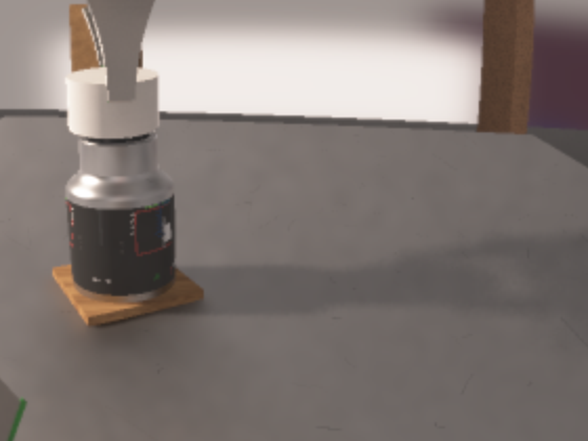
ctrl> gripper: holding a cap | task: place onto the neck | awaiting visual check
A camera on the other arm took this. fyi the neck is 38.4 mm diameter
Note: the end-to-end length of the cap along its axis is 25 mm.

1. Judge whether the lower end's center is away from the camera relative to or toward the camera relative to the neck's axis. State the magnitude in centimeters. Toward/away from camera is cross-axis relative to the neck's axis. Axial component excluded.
Can't tell exactly from this view: somewhere between 1.30 cm toward and 0.80 cm away. I'd look again from closer, or from another side.
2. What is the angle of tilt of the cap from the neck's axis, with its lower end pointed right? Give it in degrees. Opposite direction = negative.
0
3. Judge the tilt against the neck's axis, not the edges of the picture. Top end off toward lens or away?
toward
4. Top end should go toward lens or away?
away
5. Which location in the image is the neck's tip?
[117, 135]
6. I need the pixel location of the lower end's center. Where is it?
[114, 125]
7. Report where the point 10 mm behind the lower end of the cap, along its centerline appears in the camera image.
[113, 105]
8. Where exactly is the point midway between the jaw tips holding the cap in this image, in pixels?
[117, 98]
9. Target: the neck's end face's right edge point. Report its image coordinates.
[155, 134]
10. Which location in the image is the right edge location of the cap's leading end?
[159, 124]
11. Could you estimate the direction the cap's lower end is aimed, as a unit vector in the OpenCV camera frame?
[0.00, 0.95, 0.32]
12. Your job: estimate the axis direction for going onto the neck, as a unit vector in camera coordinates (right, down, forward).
[0.01, 0.97, 0.24]
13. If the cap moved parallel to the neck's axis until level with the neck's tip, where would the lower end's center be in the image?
[114, 135]
